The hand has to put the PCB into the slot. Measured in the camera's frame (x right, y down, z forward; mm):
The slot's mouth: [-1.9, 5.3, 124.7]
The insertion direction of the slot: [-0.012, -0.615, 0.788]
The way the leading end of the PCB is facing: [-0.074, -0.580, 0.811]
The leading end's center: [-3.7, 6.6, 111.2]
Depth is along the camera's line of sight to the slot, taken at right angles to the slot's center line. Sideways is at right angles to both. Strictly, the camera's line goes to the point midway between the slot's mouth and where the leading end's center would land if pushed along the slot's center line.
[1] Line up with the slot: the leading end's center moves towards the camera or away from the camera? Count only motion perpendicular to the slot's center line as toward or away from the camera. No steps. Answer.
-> Away
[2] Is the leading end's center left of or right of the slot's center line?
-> Left
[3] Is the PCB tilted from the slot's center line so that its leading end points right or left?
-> Left
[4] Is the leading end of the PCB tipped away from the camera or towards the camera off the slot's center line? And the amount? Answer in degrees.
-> Away, 2 degrees
